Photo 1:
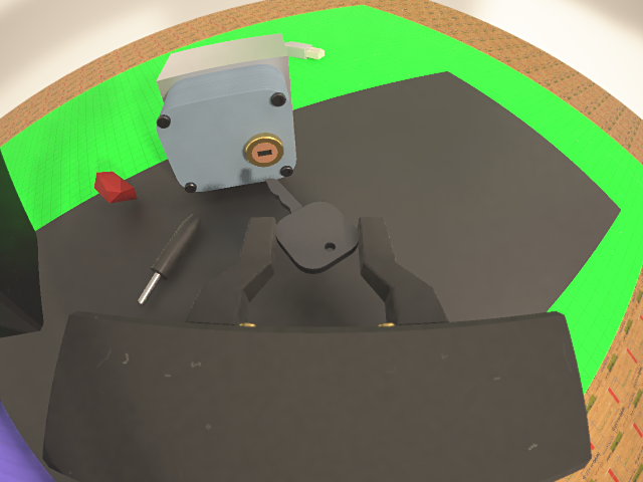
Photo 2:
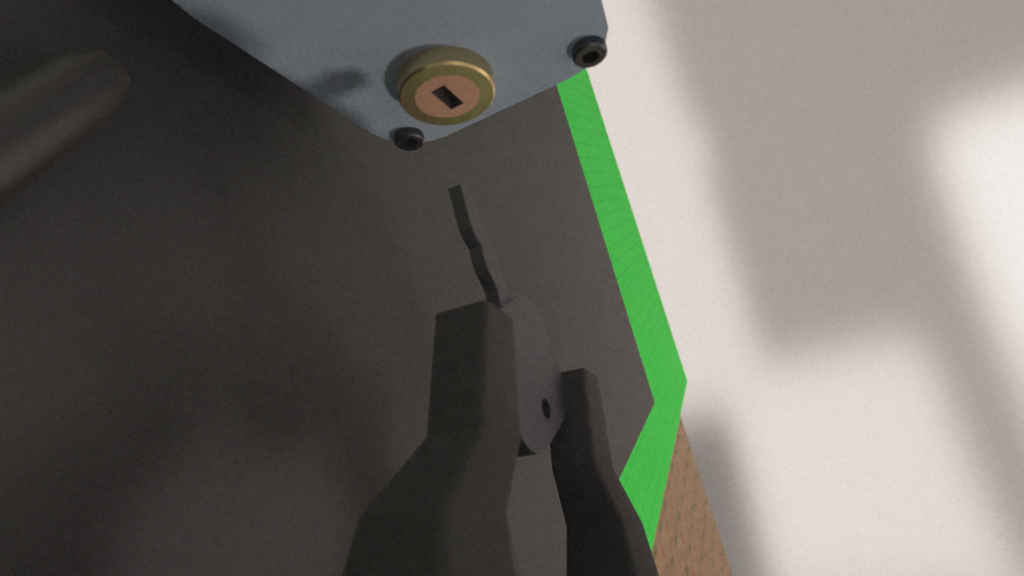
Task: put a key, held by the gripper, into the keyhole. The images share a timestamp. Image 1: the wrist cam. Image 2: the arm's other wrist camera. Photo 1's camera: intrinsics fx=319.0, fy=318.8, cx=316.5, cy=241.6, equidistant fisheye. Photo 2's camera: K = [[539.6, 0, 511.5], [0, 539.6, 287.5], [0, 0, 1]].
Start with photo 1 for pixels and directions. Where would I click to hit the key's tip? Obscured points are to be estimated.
(267, 181)

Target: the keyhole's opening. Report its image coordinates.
(264, 153)

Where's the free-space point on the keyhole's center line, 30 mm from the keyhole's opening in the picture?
(269, 198)

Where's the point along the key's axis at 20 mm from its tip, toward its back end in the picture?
(292, 208)

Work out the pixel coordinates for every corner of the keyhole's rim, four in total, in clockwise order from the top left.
(257, 151), (271, 149), (272, 154), (258, 156)

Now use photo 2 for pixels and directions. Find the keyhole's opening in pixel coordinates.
(447, 97)

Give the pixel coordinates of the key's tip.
(456, 186)

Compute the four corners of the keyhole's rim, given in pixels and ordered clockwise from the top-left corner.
(430, 91), (443, 84), (464, 103), (451, 109)

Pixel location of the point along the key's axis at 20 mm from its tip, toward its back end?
(493, 289)

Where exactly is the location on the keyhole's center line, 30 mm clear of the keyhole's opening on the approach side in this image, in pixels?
(465, 240)

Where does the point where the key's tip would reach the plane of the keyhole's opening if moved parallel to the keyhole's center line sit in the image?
(445, 98)

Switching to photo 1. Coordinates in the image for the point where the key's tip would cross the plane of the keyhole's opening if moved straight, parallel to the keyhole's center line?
(264, 153)

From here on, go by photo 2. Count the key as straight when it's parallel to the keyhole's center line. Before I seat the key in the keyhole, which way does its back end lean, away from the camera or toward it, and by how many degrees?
Away from the camera, by 23 degrees.

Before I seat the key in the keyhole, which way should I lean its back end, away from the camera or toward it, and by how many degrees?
Toward the camera, by 23 degrees.

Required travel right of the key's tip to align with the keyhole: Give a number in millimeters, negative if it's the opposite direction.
+0.5

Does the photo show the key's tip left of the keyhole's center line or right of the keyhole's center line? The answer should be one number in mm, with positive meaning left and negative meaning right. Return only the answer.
+0.5

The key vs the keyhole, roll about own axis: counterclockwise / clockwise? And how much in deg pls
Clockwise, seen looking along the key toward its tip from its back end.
1° clockwise

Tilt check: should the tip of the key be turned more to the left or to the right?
right

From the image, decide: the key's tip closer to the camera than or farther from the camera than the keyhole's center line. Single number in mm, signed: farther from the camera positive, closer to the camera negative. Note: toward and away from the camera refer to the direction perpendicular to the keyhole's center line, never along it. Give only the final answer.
+0.3

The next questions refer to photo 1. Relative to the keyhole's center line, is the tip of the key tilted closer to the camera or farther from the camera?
Farther

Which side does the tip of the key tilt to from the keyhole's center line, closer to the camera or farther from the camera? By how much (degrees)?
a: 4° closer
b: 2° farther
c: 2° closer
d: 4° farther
b
